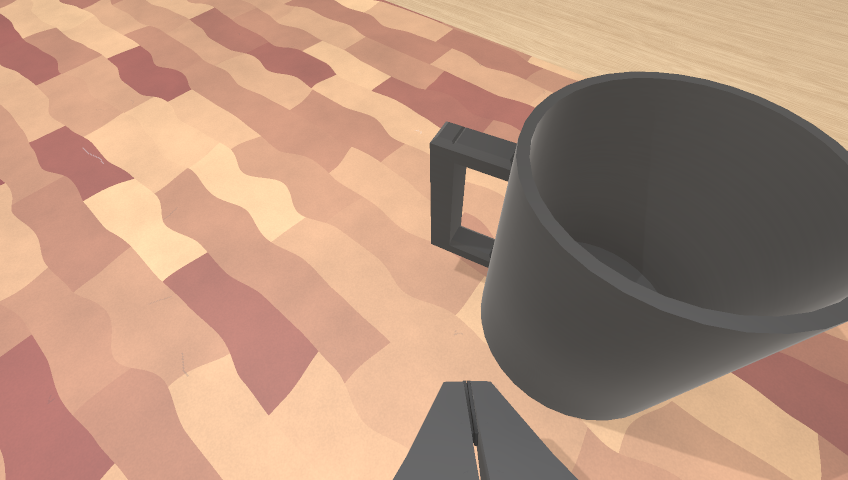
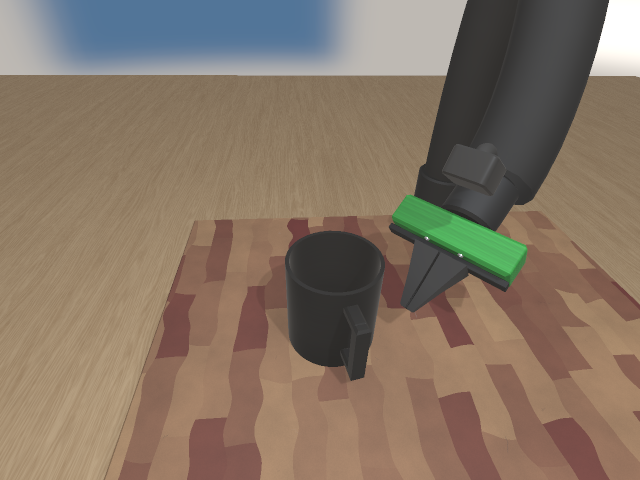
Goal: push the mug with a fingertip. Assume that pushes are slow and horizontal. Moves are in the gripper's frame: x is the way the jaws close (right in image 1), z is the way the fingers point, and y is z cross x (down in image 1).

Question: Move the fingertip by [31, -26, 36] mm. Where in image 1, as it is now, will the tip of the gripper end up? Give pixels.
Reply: [544, 256]

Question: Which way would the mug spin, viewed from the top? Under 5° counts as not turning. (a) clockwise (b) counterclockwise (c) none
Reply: a
